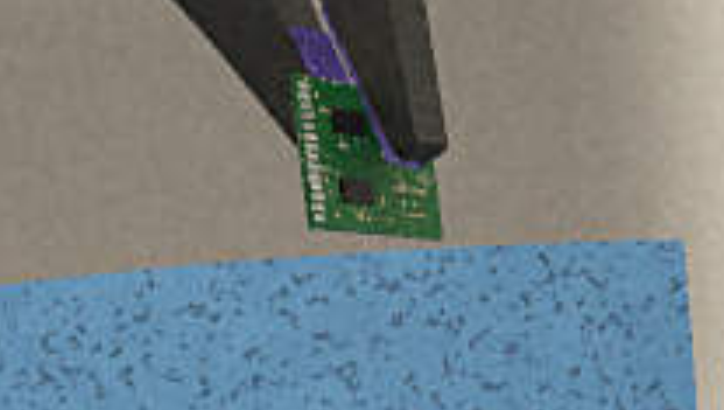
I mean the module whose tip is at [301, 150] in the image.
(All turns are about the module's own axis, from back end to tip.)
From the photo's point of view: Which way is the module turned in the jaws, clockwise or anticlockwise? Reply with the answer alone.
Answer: clockwise
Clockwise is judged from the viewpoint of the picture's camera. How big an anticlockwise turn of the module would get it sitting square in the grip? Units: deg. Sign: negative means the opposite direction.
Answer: 18
